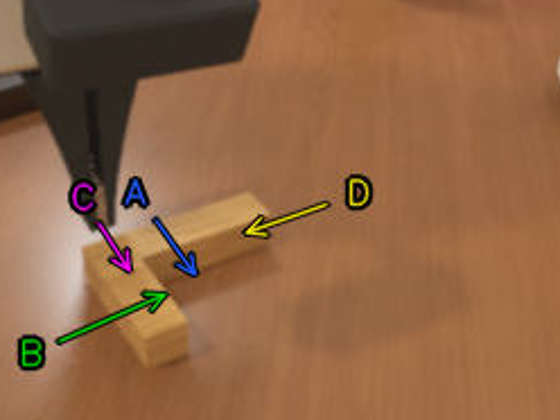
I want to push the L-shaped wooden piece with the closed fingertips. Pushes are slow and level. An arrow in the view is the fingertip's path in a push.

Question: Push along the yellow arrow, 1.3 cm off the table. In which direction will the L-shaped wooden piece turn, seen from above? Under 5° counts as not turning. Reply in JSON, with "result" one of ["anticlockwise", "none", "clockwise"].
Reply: {"result": "none"}
